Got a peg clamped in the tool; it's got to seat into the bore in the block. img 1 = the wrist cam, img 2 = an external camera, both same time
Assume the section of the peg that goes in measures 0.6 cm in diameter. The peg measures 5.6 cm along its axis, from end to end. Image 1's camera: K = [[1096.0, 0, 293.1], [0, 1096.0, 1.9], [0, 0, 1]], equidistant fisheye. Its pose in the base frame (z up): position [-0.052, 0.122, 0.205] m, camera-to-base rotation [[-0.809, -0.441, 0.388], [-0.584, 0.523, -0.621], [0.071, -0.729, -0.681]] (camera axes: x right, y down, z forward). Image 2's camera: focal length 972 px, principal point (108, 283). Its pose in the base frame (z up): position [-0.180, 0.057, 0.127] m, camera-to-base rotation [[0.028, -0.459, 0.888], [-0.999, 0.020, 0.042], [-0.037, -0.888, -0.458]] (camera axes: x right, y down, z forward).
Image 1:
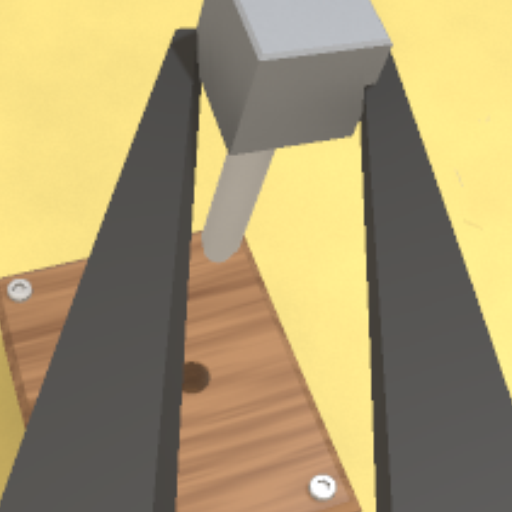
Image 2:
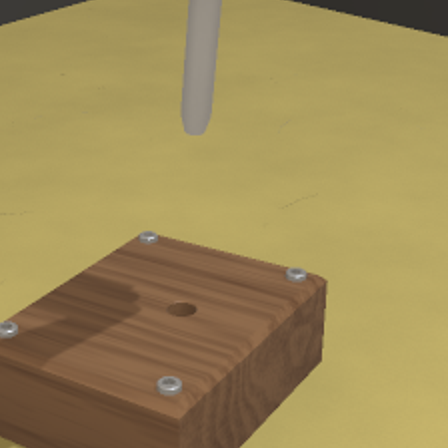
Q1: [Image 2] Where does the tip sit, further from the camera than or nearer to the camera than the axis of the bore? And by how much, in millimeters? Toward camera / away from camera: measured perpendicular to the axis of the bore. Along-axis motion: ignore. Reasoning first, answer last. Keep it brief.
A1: Image 2: tip at (194, 131), bore at (181, 308)
Image 1: tip at (217, 251), bore at (191, 376)
Let g be the gap along the axis, d the offset away from image 2's camera, and s the offset to the right in image 2
s ≈ 2.7 mm
In image 2 it looks 35.1 mm out along the axis: 0.88 g + 0.48 d = 35.1
In image 1 it looks 4.0 mm across the axis (right is positive): -0.74 d + 0.67 s = 4.0
Solving: g = 41.5 mm, d = -3.0 mm
Answer: 3.0 mm nearer
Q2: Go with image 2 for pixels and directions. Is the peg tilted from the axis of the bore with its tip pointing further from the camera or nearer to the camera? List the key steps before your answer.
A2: If it were straight, the peg would be seen about 72° from end-on
It's seen about 63° from end-on
Its tail end leans 72 - 63 = 9° nearer to the camera, so its tip points further from the camera
Answer: further
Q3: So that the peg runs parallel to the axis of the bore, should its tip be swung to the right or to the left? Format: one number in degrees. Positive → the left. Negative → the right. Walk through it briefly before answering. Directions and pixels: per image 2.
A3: Tip at (194, 131)
20 mm back along its center line: (202, 33)
If it were straight, that would be at (195, 29)
The difference has a component of 7.5 px to the right
At about 5.39 px/mm, that's 7.5 / 5.39 = 1.4 mm
Its tail end leans asin(1.4 / 20) = 4° that way, so its tip points to the left
Answer: -4
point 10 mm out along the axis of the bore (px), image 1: (191, 351)
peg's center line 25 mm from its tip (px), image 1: (249, 155)
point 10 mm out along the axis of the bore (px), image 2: (181, 268)
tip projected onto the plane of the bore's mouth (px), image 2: (193, 315)
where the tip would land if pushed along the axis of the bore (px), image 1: (213, 377)
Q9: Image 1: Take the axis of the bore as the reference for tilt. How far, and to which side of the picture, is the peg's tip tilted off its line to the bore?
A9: 9° to the left
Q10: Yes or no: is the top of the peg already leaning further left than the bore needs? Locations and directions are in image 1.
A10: no
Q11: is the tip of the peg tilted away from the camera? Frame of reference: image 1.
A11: yes
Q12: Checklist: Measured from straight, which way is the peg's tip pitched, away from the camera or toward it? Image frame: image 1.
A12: The tip is pitched 2° away from the camera.
